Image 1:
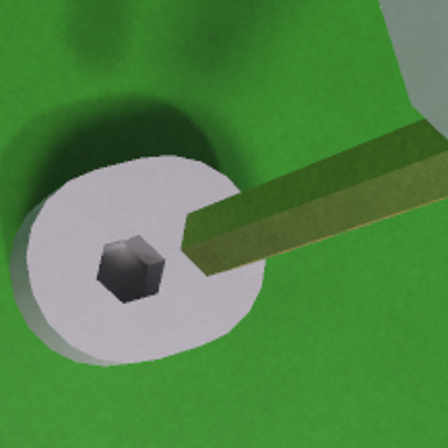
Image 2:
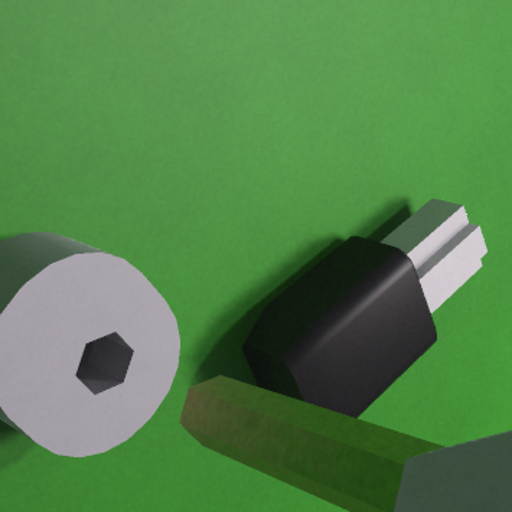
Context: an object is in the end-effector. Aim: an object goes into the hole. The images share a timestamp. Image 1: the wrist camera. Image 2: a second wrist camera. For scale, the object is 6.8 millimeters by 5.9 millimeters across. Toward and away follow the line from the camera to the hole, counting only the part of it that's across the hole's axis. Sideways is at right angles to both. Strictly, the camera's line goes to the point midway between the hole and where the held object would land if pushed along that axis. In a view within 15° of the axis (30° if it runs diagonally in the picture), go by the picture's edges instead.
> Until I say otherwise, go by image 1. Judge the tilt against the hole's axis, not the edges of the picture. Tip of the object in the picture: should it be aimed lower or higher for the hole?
higher

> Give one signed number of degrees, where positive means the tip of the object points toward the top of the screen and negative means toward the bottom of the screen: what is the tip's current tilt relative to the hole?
-6

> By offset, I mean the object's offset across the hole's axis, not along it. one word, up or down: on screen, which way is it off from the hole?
up

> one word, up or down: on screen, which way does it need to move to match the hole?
down

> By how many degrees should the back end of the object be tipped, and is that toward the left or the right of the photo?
13°, toward the left.

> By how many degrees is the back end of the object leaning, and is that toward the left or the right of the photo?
13°, toward the right.

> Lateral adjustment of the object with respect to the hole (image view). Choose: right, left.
Left
